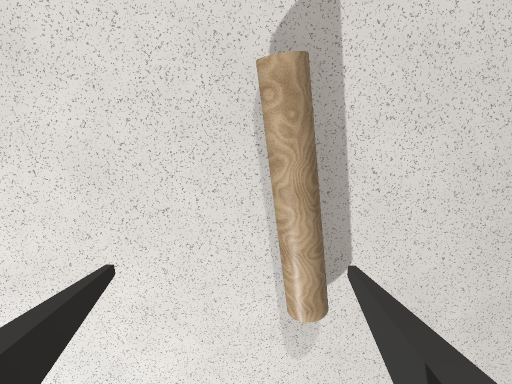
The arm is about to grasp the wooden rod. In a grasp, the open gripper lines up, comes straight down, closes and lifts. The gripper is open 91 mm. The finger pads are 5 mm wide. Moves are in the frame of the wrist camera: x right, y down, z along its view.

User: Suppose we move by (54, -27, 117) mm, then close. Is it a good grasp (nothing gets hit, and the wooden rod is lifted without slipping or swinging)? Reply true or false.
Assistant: true

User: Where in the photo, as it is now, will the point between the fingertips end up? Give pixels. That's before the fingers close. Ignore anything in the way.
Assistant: (310, 196)

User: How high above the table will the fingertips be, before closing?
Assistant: 18 mm
